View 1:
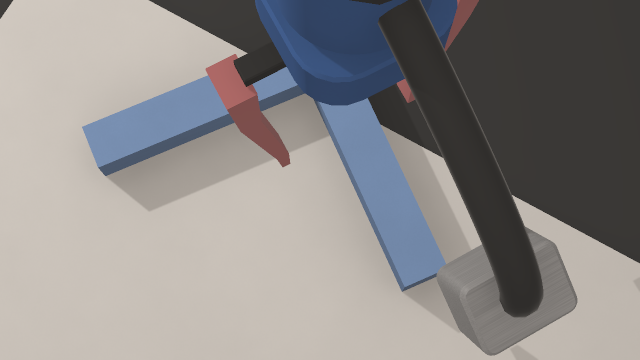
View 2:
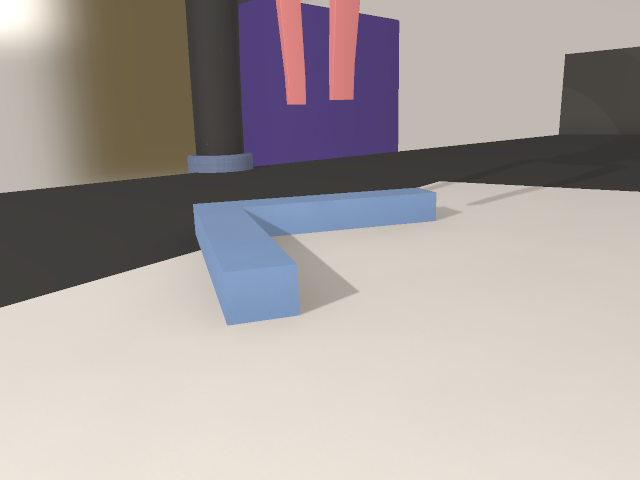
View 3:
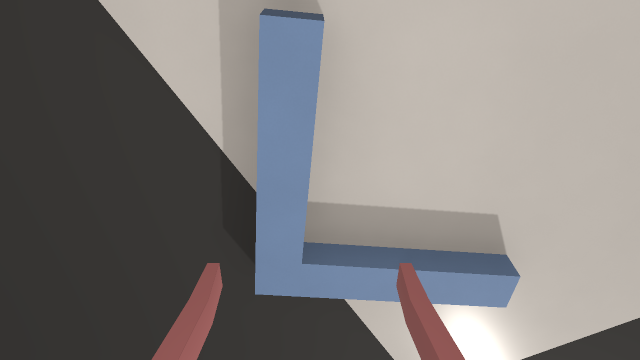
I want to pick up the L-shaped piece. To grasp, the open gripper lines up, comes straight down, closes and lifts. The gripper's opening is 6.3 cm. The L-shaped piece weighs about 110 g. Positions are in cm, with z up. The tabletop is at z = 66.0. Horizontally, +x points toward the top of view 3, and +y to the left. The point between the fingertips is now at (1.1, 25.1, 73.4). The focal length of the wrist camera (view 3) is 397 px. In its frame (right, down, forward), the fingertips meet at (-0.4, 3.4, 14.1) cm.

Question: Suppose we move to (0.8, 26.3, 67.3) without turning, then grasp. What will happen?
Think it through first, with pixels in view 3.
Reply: Open fingertips: (220, 192) and (348, 193)
Their height above the table: 1.3 cm
Way in: clear.
The fingers overlap it by 0.6 cm from their tips.
Width at the pads: 2.4 cm
Once gripped, the pads press on it about 5° from head-on.
Weight: about 110 g
Center of mass: (343, 224), 3.8 cm horizontally from the middle of where it's gripped
The pads can hold that.
Answer: It's held firmly, and lifts cleanly.
